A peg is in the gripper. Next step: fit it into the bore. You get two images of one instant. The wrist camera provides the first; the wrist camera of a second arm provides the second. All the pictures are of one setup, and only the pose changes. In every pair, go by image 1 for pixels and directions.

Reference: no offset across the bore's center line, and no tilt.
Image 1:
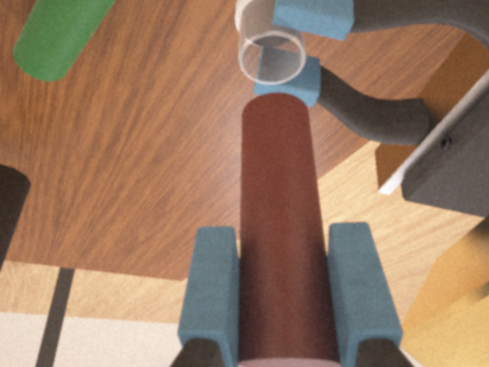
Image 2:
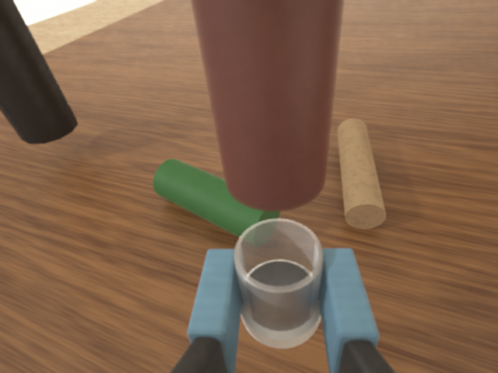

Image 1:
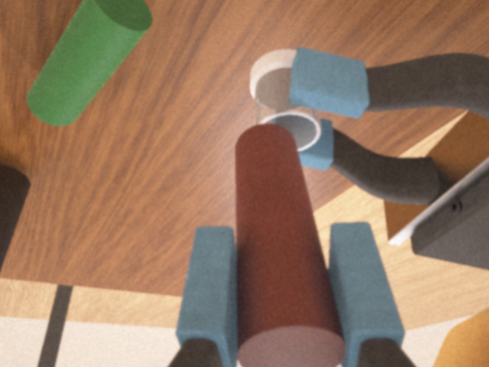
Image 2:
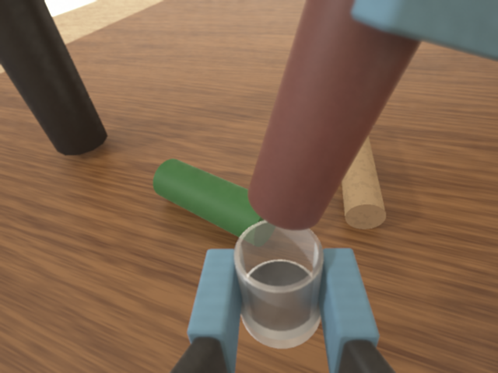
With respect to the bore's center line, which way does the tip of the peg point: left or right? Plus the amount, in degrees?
4° left
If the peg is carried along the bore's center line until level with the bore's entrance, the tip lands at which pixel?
(264, 126)
